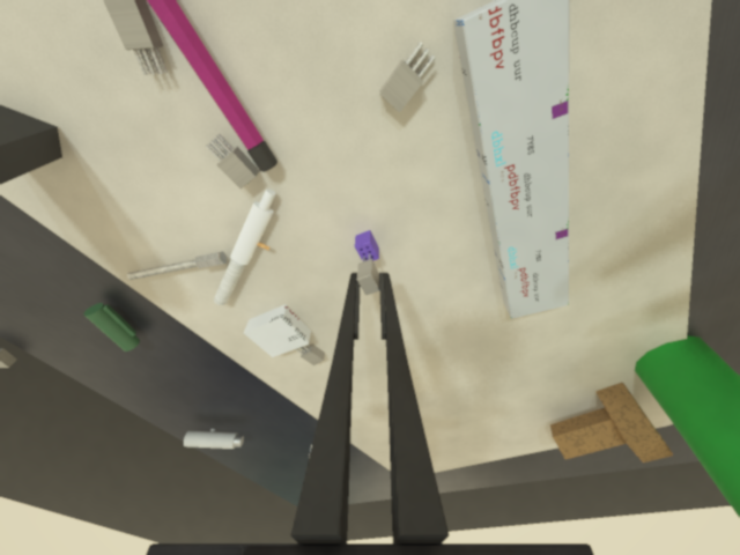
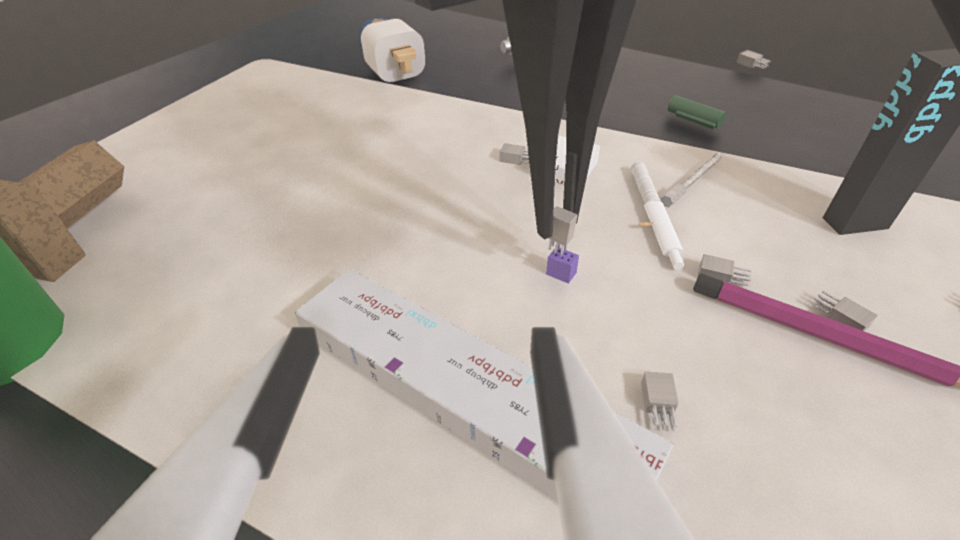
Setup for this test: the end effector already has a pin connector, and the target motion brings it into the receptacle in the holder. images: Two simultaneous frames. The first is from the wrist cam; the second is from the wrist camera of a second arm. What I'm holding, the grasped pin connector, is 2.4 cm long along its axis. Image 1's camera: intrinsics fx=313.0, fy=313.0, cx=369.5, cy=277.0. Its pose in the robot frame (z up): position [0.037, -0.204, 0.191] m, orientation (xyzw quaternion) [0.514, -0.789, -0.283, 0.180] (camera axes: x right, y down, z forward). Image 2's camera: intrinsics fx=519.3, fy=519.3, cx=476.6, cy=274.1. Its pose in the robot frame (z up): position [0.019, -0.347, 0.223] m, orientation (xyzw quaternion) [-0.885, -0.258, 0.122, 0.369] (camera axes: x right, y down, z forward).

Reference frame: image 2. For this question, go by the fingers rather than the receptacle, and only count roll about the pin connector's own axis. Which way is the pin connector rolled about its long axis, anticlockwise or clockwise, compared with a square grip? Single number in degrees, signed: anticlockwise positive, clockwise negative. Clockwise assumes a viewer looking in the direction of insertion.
23
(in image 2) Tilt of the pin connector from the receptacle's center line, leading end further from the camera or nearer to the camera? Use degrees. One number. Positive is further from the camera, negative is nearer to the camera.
2
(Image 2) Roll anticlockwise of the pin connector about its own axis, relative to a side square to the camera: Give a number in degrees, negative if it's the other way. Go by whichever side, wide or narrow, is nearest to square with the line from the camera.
-21
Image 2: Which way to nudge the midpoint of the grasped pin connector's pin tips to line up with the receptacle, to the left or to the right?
Right
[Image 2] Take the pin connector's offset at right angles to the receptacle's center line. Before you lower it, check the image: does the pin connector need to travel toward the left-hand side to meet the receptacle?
No
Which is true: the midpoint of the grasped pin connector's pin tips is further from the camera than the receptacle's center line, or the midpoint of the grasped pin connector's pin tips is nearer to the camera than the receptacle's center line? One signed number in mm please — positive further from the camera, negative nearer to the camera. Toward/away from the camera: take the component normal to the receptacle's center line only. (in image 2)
1.9
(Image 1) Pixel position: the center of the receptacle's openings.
(367, 253)
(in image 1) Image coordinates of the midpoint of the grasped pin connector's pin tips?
(369, 260)
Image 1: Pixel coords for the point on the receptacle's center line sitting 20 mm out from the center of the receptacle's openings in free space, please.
(366, 275)
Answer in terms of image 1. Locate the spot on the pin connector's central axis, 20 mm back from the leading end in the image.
(368, 281)
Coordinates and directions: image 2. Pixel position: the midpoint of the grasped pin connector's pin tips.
(557, 250)
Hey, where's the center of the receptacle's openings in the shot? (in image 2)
(563, 255)
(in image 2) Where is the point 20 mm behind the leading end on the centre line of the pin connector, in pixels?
(562, 220)
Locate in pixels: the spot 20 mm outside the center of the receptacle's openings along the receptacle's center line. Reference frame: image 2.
(567, 224)
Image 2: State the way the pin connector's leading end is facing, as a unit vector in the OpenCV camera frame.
[-0.01, 0.68, 0.73]
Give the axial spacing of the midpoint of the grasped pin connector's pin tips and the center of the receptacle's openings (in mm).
1.5 mm
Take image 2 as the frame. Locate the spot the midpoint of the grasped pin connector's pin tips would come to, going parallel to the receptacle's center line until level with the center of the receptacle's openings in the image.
(556, 252)
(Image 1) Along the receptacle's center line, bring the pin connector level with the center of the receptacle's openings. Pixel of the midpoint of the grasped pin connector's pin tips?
(369, 259)
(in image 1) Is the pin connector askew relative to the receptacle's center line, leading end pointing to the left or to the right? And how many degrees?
0 degrees
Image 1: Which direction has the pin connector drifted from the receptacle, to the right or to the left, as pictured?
It has drifted to the right.
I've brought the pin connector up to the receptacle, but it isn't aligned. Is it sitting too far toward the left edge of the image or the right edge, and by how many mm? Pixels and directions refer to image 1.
The right edge, 1.4 mm
